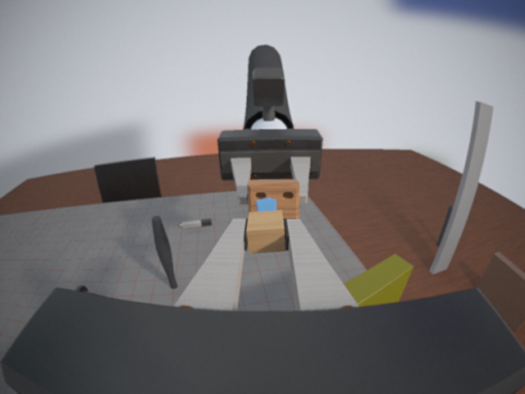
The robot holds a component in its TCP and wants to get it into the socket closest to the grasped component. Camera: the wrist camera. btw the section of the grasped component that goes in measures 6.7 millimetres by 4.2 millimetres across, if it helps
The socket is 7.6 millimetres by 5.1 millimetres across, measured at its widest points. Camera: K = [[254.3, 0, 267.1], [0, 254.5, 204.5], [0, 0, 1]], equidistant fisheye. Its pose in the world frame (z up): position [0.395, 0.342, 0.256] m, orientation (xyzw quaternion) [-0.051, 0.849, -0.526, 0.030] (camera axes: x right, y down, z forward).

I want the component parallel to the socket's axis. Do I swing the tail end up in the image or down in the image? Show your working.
Leading end at (266, 201)
30 mm back along its center line: (266, 225)
If it were straight, that would be at (266, 217)
The difference has a component of 8.5 px down in the image
At about 1.95 px/mm, that's 8.5 / 1.95 = 4.4 mm
Its tail end leans asin(4.4 / 30) = 8° that way, so its leading end points up in the image
Answer: up
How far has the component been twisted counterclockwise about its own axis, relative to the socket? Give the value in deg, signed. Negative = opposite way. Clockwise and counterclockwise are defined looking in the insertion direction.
+4
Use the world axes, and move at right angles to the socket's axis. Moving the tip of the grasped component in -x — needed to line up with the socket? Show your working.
Move right ≈ -4.2 mm, along [-0.99, -0.12, 0.00]
Move down in the image ≈ 3.0 mm, along [-0.02, 0.18, -0.98]
x: -4.2 × -0.99 + 3.0 × -0.02 = 4.1 mm
Answer: no
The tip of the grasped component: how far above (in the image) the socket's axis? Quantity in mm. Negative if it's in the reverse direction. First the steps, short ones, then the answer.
Leading end at (266, 201), socket at (260, 196)
Gap along the axis ≈ 24.4 mm
Pushed straight in, it lands at (266, 191)
Its miss has a component of 4.3 px up in the image
Scale that way ≈ 1.42 px/mm
Offset = 4.3 / 1.42 = 3.0 mm
Answer: +3.0
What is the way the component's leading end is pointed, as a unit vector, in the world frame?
[0.12, -0.99, -0.04]
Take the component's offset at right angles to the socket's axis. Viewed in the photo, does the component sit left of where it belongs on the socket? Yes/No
No
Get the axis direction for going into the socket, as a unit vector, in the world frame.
[0.12, -0.98, -0.18]
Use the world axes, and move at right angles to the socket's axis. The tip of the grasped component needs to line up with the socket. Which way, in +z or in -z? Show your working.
Move right ≈ -4.2 mm, along [-0.99, -0.12, 0.00]
Move down in the image ≈ 3.0 mm, along [-0.02, 0.18, -0.98]
z: -4.2 × 0.0 + 3.0 × -0.98 = -2.9 mm
Answer: -z
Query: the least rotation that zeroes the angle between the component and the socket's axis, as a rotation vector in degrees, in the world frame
[8, 1, 0]
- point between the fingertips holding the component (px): (266, 225)
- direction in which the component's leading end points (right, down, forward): [0.00, -0.41, 0.91]
